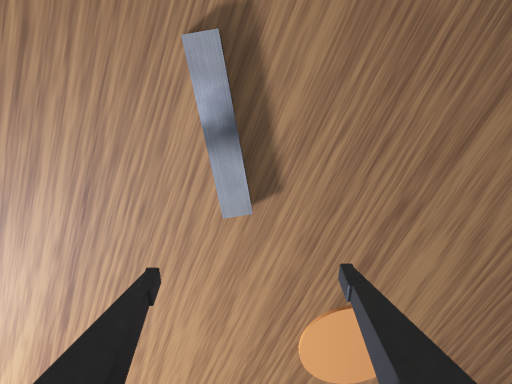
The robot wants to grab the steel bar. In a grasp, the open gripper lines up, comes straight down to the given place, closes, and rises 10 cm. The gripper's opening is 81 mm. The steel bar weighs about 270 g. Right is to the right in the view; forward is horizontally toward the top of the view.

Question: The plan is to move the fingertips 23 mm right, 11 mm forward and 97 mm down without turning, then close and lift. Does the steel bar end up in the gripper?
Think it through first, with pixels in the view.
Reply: Open fingertips: (223, 173) and (337, 171)
Their height above the table: 3 mm
Way in: a finger hits the steel bar at (221, 184).
Answer: No
